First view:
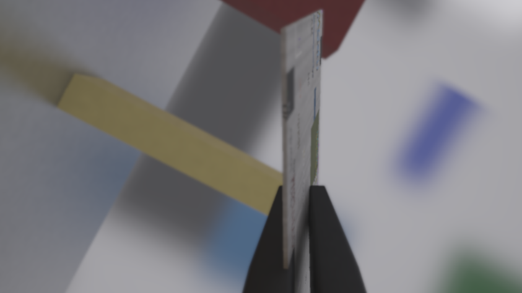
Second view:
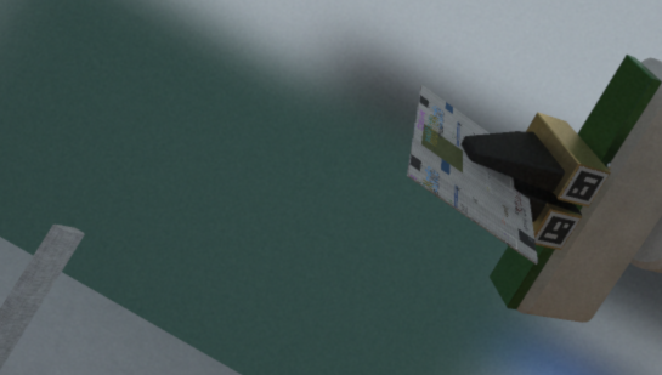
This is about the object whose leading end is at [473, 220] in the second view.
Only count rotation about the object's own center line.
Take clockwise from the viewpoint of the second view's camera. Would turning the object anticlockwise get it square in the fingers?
Yes
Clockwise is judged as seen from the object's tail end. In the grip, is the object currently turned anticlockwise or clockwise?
Anticlockwise
